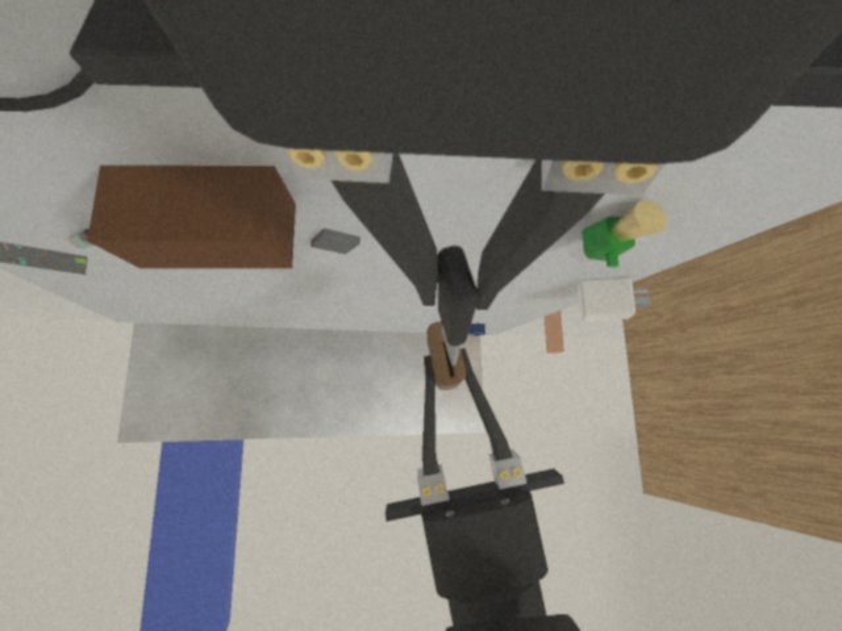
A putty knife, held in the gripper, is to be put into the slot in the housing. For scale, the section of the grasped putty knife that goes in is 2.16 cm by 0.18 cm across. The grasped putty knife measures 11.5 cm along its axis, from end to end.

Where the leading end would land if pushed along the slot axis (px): [447, 353]
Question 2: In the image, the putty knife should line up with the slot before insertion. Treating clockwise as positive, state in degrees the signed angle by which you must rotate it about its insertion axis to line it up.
+4.2°
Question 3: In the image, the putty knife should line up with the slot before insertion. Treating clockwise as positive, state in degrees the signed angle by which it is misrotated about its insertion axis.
-4.2°
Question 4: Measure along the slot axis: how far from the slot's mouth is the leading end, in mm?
Can't tell exactly when looking along the axis: roughly 0 to 16 mm. A side view would help.
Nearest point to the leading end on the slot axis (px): [449, 355]
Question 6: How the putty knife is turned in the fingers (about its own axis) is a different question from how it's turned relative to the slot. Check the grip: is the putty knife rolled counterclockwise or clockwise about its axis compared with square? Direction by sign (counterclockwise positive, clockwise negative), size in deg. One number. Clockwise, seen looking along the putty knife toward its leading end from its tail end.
20.9
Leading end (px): [448, 350]
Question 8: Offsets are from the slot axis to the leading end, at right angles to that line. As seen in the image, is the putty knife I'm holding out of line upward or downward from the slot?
upward
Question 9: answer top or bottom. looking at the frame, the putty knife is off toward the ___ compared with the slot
top
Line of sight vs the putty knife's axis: 12.4 degrees
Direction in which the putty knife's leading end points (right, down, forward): [0.03, 0.29, 0.96]
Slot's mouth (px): [448, 358]
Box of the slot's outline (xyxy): [442, 340, 454, 377]
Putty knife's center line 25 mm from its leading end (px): [449, 340]
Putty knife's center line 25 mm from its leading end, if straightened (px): [450, 342]
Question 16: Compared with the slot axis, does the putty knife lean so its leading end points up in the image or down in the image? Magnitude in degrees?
3.1 degrees down
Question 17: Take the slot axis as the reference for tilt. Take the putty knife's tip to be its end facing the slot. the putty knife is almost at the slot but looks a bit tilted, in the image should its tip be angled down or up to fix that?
its tip should be angled up.
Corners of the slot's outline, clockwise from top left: [442, 341], [446, 340], [454, 376], [450, 377]
